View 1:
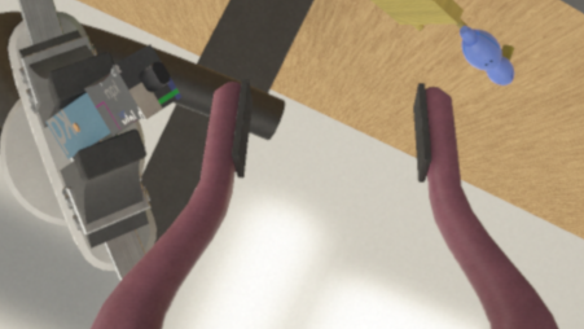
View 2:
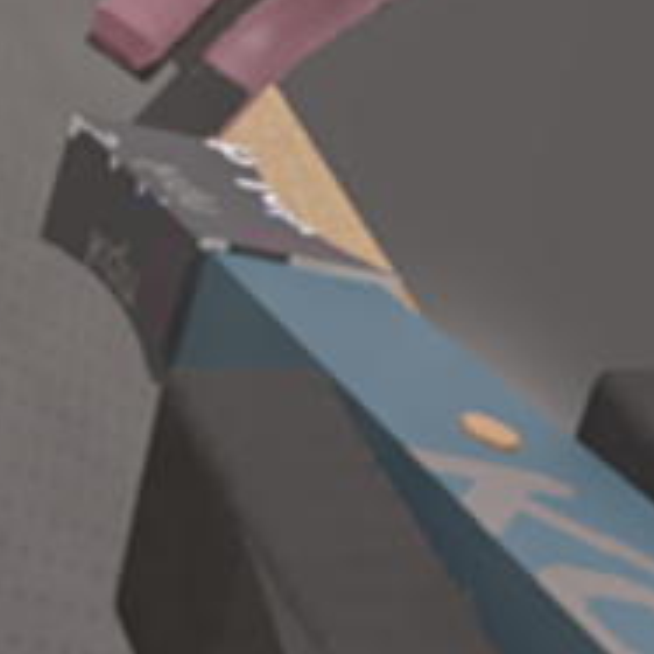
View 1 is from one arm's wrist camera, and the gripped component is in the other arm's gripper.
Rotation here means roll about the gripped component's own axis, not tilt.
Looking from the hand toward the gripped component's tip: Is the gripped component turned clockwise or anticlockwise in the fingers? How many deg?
Clockwise, 12°
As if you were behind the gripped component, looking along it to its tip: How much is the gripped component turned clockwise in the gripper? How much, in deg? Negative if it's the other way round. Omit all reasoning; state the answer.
12
